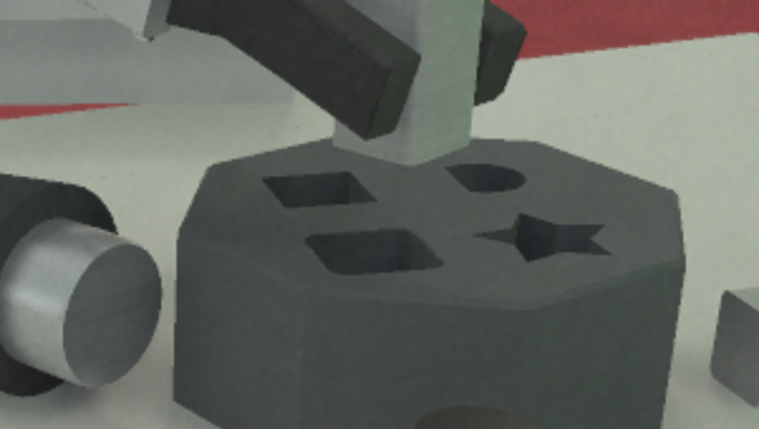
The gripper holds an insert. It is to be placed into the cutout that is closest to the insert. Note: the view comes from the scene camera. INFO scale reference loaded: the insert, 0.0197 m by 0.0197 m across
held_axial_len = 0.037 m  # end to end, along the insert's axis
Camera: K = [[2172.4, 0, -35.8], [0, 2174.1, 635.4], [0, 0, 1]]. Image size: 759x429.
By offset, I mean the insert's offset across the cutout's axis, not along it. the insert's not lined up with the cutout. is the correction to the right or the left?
to the left

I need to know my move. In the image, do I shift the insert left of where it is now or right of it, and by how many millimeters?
Left of it, 3.6 mm

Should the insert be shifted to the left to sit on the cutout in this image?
Yes
